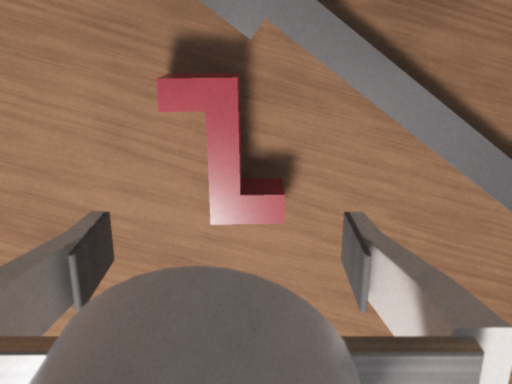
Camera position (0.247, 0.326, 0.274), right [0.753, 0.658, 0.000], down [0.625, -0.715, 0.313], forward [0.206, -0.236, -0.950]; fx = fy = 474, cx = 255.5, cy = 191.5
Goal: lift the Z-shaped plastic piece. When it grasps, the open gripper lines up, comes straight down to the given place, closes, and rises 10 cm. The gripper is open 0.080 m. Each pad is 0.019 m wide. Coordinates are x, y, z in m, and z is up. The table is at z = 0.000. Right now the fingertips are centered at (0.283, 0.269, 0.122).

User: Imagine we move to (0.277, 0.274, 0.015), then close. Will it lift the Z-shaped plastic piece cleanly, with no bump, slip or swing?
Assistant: Yes.

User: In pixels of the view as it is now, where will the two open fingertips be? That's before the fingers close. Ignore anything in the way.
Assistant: (163, 147) and (307, 147)
